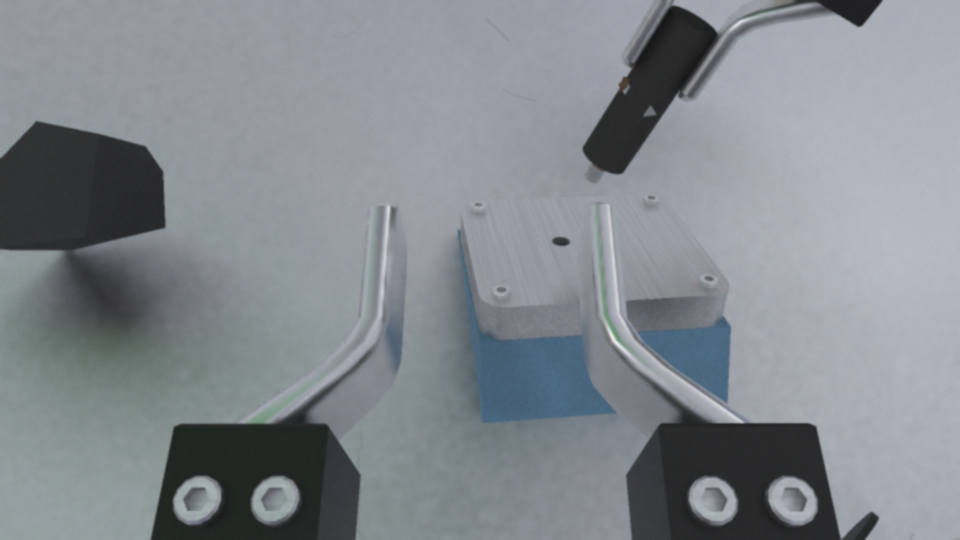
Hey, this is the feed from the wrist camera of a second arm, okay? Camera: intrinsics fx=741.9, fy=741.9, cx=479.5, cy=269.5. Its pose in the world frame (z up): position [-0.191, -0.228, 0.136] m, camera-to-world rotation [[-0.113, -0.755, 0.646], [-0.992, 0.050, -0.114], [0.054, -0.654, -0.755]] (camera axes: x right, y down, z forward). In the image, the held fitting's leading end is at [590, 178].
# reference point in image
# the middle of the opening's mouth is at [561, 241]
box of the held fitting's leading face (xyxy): [583, 172, 598, 183]
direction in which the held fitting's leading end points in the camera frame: [-0.42, 0.70, 0.58]
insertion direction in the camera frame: [-0.02, 0.85, 0.53]
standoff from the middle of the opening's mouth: 18.7 mm
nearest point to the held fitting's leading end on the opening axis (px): [566, 180]
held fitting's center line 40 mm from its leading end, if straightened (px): [607, 24]
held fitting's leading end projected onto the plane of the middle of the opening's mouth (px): [584, 239]
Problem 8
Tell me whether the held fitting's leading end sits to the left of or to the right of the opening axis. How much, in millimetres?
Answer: right, 6.4 mm
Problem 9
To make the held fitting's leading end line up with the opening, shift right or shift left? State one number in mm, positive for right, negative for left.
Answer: -6.4
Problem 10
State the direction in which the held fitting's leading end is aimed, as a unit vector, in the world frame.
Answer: [-0.10, 0.38, -0.92]
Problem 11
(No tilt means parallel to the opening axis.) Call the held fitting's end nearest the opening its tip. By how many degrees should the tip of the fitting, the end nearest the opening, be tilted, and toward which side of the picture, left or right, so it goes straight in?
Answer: 25° to the right
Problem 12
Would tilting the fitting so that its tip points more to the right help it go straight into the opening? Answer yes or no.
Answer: yes
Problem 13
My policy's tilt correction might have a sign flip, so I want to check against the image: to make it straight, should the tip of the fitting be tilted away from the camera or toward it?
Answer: The tip should be tilted toward the camera.
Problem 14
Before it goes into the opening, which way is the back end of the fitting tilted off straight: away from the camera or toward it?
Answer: The back end is tilted 4° toward the camera.
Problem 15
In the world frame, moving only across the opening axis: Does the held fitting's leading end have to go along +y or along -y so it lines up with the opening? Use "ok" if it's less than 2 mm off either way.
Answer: +y
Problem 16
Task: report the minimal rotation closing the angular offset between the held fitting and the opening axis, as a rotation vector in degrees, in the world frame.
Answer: [-22, 10, 7]
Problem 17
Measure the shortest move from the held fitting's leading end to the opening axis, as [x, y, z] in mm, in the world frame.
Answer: [-0.5, 6.7, 0.1]
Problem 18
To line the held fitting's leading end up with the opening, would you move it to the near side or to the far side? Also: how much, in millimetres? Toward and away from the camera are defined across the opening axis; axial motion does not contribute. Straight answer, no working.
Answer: near side, 2.3 mm
